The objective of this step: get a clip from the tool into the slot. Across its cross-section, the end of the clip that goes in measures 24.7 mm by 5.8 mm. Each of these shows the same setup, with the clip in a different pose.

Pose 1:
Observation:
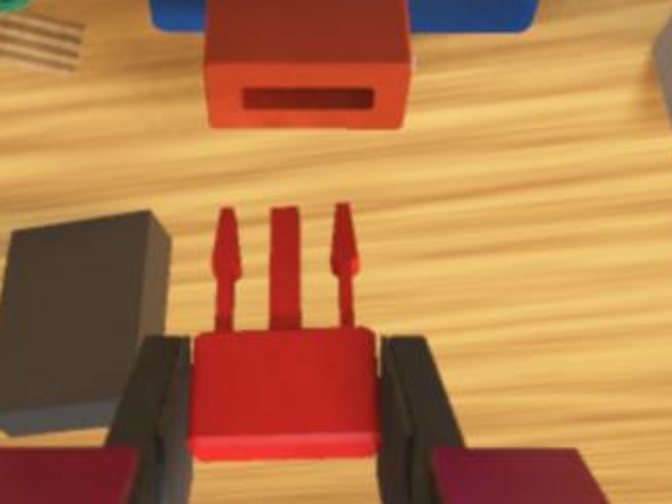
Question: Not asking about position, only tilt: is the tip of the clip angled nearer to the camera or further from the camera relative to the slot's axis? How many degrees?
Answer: Further, 1°

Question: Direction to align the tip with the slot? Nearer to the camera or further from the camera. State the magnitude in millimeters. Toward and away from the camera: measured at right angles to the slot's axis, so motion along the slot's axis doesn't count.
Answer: Further, 1.4 mm

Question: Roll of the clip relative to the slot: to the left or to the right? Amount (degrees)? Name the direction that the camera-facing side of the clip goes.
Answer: Left, 5°
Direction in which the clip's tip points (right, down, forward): [0.00, -0.82, 0.57]
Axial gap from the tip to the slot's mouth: 26.9 mm

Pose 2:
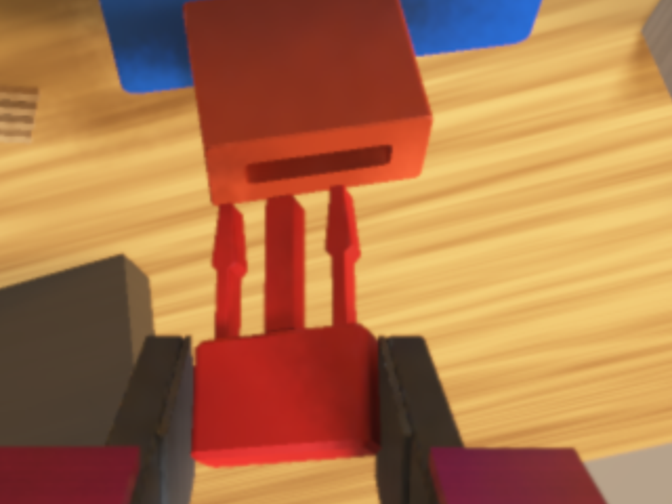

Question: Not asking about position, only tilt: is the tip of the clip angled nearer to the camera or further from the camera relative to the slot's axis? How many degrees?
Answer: Nearer, 3°

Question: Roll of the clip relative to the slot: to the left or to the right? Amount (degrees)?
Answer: Left, 21°
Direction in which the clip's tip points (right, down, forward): [0.00, -0.90, 0.44]
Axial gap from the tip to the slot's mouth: 6.1 mm

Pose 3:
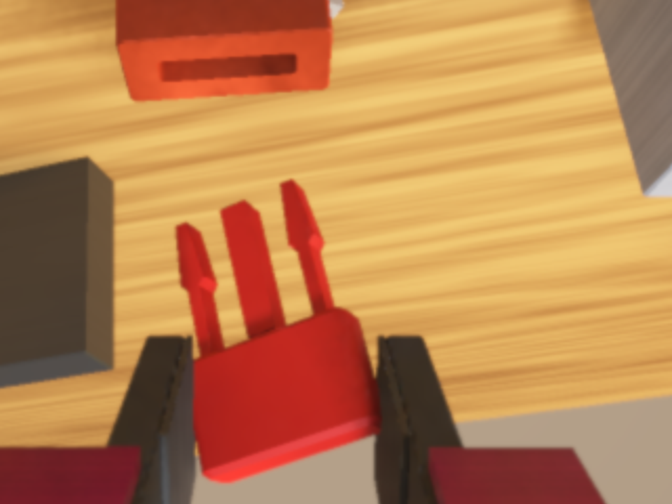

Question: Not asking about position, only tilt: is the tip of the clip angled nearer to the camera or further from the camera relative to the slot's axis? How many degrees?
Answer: Further, 1°

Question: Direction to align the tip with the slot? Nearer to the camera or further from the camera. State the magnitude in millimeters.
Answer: Further, 1.9 mm

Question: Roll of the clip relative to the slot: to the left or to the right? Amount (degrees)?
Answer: Left, 23°
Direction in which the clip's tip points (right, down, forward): [-0.23, -0.86, 0.45]
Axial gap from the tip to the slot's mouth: 30.0 mm

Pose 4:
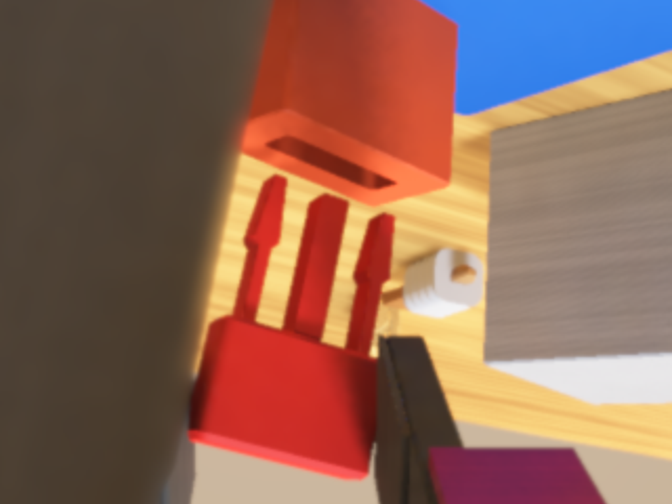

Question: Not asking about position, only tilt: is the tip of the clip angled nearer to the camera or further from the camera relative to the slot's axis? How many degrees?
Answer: Further, 1°

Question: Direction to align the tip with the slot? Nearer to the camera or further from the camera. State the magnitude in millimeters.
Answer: Nearer, 0.1 mm

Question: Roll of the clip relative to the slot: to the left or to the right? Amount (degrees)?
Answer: Left, 18°
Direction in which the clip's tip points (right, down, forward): [0.20, -0.92, 0.33]
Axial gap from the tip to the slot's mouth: 6.1 mm

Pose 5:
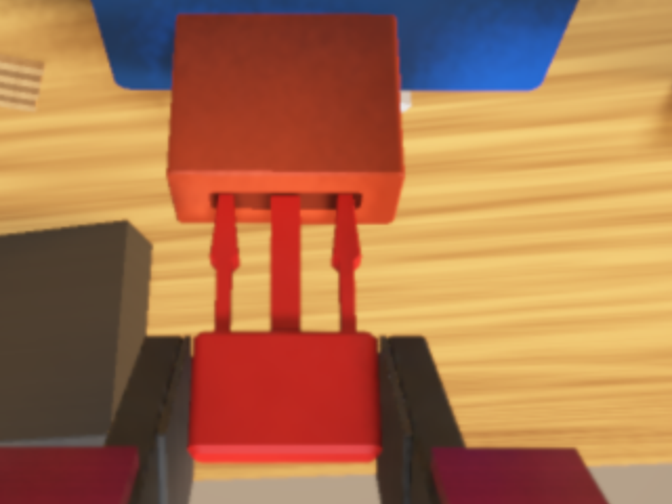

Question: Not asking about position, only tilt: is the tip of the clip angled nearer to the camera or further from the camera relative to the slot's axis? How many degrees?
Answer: 0°

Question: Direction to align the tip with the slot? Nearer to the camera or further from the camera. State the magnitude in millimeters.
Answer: 0.0 mm

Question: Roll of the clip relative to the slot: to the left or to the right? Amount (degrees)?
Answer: 0°
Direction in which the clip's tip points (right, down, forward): [0.00, -0.90, 0.44]
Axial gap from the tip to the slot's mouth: 0.1 mm

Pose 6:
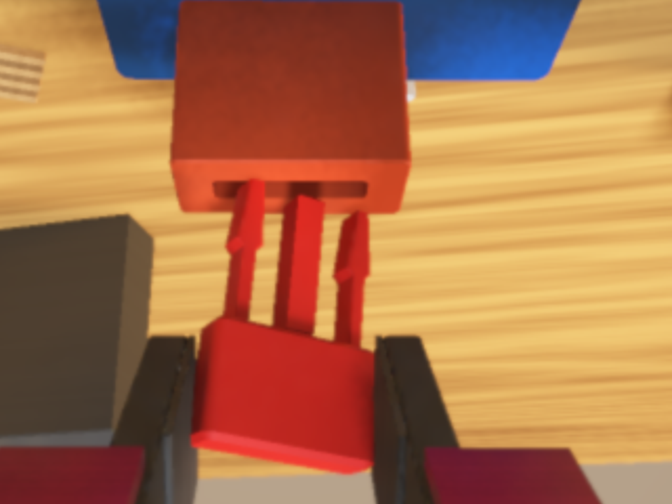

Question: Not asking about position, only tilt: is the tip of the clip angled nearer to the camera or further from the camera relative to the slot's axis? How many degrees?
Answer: 0°

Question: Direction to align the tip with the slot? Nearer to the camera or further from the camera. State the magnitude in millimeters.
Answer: Nearer, 2.5 mm

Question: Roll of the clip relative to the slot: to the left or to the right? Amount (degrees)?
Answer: Right, 27°
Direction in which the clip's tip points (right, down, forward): [0.08, -0.90, 0.43]
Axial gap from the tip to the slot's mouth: 1.1 mm
